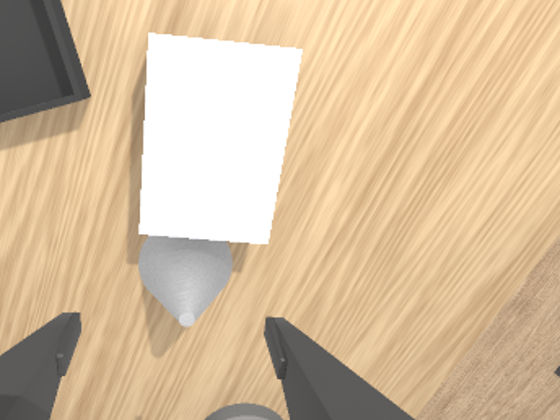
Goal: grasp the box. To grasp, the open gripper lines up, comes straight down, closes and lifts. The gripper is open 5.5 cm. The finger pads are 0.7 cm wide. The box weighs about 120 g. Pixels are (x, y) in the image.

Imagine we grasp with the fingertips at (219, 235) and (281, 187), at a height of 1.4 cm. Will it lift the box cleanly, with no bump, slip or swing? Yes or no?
No
